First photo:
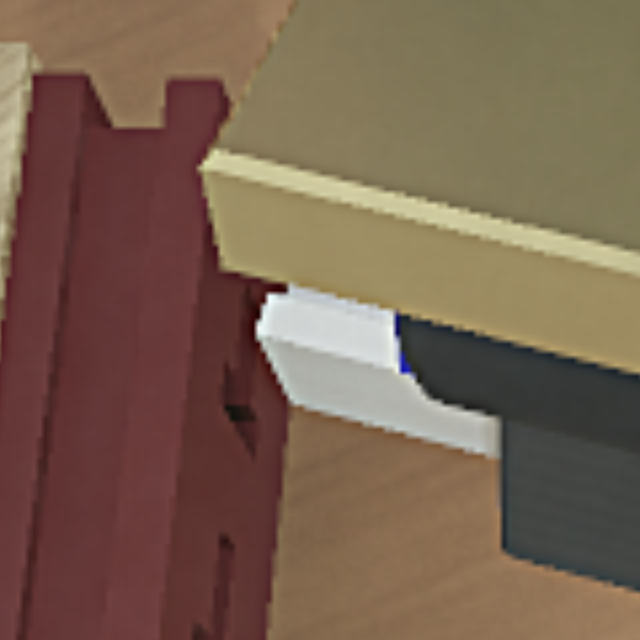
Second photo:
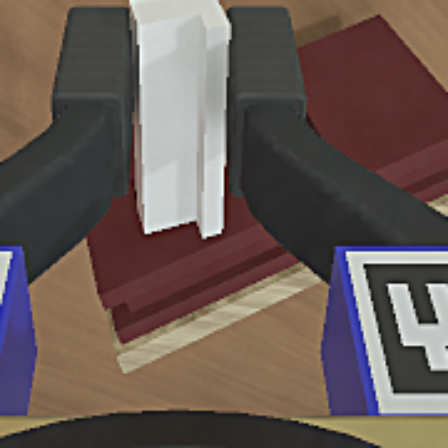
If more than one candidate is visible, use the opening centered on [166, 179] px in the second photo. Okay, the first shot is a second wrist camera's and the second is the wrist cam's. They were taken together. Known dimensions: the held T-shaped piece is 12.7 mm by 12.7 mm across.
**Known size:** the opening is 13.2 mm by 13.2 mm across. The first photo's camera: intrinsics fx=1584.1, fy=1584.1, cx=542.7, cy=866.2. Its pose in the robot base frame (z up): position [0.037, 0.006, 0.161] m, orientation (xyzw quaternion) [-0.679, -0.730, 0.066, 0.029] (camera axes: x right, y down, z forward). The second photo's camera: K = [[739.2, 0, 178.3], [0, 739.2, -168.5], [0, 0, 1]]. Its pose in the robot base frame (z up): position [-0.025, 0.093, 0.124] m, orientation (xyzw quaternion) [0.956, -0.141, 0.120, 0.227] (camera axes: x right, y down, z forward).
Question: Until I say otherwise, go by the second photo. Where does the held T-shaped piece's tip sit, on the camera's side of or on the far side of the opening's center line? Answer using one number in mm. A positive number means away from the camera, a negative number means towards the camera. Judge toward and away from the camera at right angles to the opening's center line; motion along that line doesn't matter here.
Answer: -12.5
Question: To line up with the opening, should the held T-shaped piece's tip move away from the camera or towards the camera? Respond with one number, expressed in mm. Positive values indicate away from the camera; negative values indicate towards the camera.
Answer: +12.5
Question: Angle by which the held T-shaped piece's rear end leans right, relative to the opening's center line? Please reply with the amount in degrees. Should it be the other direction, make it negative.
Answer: +13
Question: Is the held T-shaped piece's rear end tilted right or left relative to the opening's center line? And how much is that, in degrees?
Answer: 13° right
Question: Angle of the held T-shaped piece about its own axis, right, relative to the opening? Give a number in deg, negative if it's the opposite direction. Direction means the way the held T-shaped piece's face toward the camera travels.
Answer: -1
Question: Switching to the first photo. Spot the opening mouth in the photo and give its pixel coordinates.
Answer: (245, 365)
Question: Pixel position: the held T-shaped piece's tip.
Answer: (297, 301)
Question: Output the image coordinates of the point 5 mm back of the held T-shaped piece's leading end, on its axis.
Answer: (354, 315)
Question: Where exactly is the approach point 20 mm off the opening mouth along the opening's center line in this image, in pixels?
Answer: (462, 376)
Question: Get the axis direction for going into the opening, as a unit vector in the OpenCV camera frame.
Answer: [-1.00, -0.07, 0.06]
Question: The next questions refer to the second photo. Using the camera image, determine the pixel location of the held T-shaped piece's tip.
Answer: (175, 210)
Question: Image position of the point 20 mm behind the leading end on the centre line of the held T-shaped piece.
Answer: (175, 128)
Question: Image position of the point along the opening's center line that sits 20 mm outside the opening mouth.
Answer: (141, 109)
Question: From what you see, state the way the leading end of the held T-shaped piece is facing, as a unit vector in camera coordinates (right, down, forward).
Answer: [0.00, 0.90, 0.44]
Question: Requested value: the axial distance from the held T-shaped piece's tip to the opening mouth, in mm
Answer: 7.4
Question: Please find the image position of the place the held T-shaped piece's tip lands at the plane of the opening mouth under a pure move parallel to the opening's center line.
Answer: (184, 235)
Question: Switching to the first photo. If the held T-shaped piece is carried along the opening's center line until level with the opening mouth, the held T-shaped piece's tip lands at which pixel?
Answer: (211, 296)
